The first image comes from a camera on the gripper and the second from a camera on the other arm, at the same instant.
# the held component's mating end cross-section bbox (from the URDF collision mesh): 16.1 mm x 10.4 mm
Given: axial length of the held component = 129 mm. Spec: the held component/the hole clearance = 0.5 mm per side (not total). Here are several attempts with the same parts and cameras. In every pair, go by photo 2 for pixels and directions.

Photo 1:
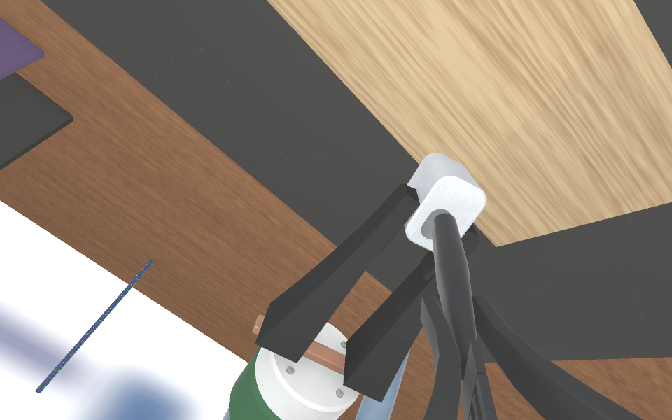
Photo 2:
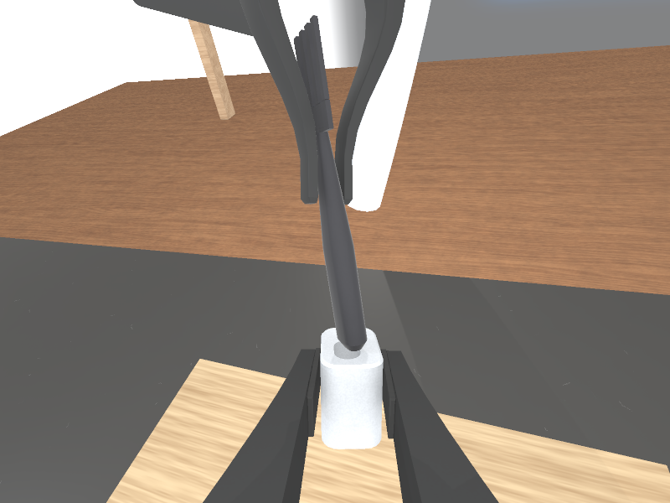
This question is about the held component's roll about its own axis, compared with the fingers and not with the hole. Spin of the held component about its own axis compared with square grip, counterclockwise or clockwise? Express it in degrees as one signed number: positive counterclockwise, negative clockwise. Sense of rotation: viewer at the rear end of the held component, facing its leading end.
0

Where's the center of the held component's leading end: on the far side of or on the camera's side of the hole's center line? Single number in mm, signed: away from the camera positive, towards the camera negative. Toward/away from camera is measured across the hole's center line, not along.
+1

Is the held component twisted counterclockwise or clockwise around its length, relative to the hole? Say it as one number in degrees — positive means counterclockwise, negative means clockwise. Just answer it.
+27

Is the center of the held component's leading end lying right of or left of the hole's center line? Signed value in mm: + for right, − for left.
+3

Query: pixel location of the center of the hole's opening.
[346, 349]

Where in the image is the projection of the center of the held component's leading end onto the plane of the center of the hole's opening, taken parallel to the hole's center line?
[353, 347]

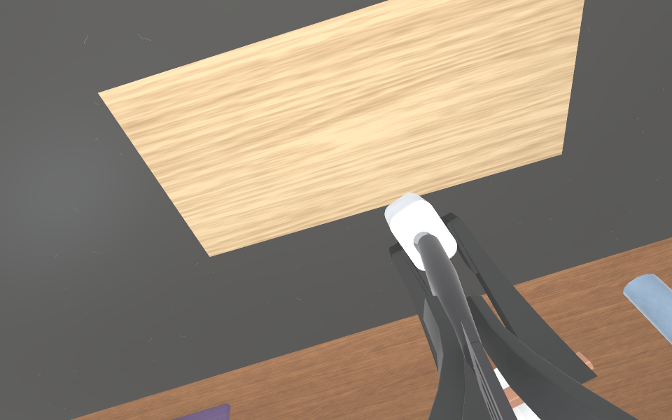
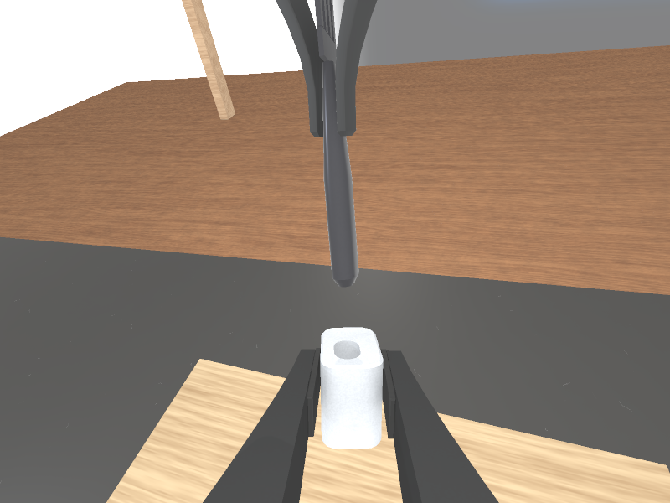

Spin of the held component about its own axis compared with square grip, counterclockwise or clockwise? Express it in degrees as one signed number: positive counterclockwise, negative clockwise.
+18

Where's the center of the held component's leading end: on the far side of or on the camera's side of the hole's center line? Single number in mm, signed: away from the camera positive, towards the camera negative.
+7

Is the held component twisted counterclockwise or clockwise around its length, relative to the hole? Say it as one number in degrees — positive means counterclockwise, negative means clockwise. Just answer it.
-18

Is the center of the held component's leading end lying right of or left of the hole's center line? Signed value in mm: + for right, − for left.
0

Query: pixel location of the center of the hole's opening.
[346, 349]

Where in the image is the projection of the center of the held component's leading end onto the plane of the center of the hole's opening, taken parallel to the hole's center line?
[346, 341]

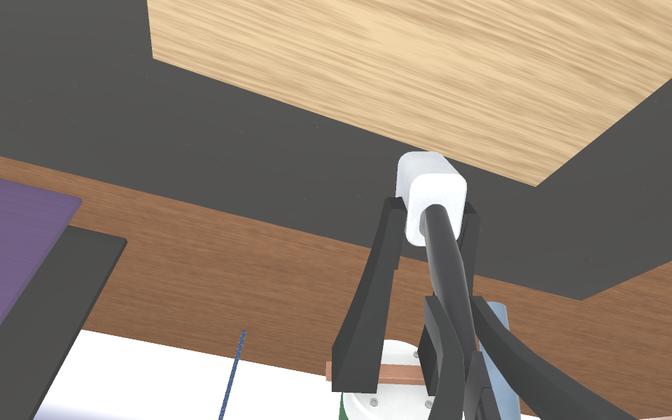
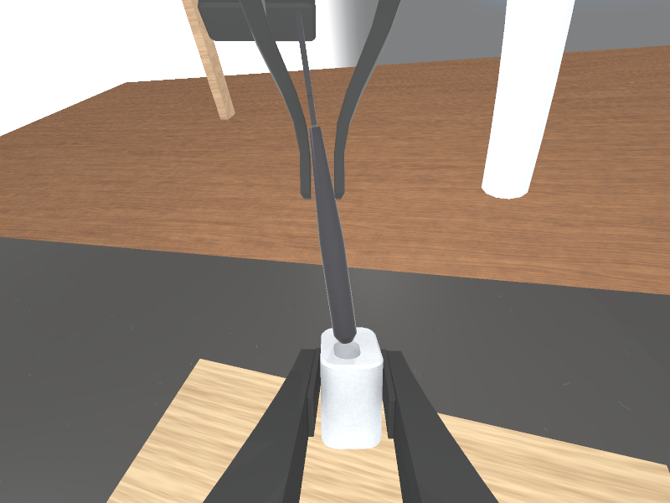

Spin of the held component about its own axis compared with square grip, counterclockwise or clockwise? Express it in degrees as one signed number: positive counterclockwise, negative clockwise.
0

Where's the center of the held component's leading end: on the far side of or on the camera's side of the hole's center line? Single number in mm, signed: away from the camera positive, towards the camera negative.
+5

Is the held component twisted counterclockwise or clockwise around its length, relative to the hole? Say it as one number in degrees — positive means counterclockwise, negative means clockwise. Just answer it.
0

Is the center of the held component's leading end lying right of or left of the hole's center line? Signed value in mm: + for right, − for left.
0

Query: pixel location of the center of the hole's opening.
[346, 349]

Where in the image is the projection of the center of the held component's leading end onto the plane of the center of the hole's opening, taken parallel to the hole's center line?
[346, 344]
